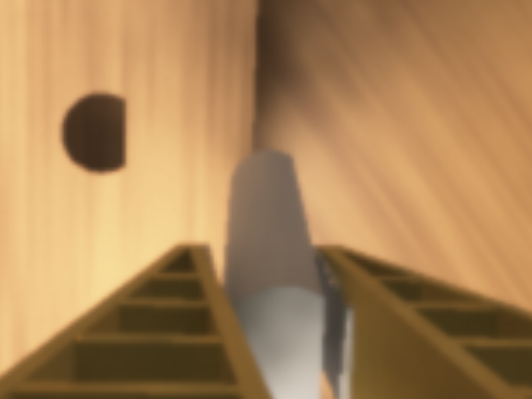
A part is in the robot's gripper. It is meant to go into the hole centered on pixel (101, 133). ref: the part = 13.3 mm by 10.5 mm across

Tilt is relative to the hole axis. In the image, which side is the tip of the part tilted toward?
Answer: Right
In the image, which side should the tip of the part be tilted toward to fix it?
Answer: Left
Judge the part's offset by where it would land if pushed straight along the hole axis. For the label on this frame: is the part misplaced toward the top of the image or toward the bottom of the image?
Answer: Bottom
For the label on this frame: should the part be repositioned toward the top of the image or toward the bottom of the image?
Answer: Top
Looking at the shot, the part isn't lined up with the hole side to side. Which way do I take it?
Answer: Left
